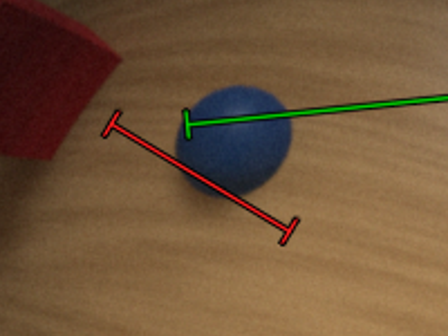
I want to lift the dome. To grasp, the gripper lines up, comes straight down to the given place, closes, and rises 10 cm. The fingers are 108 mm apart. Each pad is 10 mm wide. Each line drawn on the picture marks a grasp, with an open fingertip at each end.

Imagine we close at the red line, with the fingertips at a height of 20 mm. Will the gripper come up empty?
Yes
